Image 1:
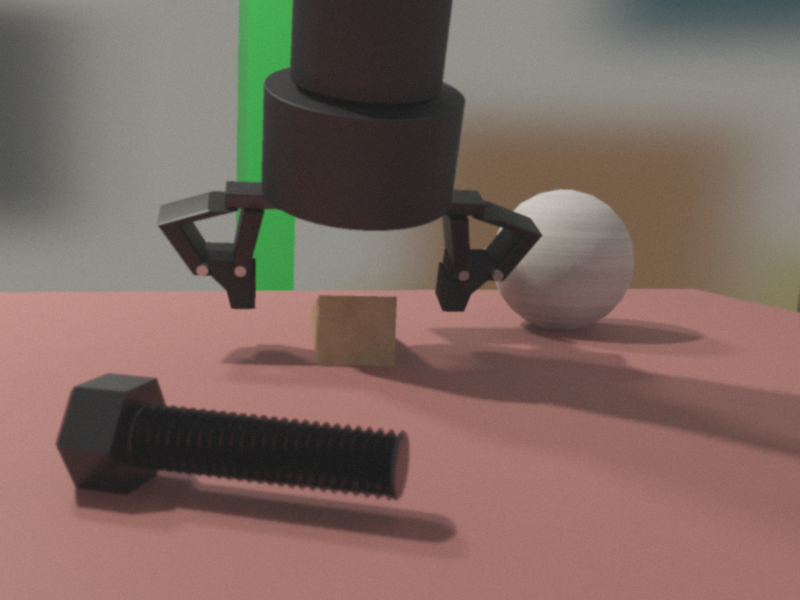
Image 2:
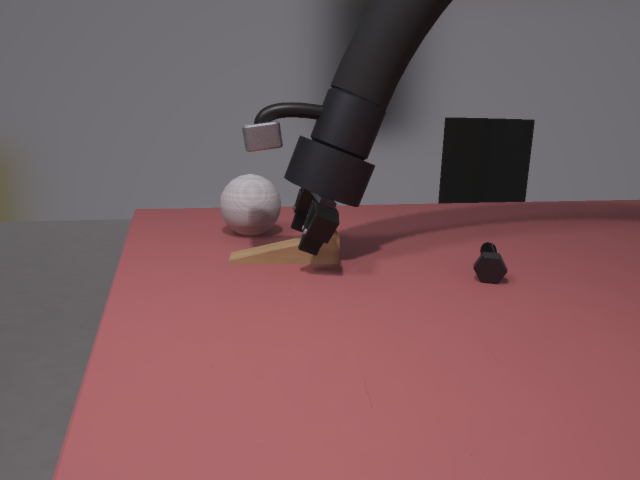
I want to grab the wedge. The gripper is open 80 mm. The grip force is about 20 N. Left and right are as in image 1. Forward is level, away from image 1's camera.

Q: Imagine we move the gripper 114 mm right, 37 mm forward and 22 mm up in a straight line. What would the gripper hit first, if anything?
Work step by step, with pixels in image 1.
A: Path of the gripper's tip: (348, 300) to (595, 253)
Height above the table: 21 mm to 42 mm
After 59 mm, a finger hits the ball at (571, 270).
Answer: The ball
